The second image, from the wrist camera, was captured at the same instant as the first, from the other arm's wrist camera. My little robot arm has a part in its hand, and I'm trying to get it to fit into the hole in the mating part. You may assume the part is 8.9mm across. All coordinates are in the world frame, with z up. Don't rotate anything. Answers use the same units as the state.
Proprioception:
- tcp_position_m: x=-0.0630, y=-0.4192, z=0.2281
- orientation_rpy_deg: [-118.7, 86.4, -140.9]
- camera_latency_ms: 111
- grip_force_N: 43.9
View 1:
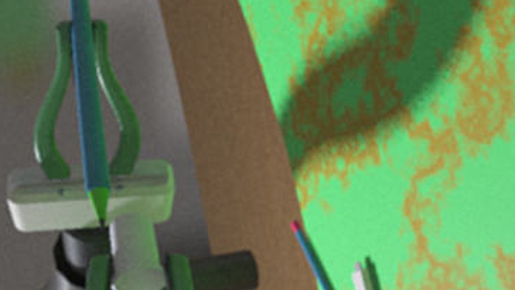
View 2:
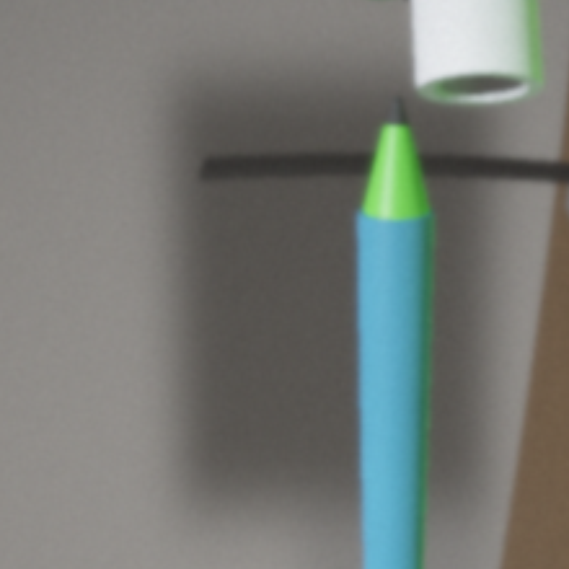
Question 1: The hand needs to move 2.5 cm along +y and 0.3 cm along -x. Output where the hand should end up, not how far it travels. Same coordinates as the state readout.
x=-0.0660, y=-0.3942, z=0.2281
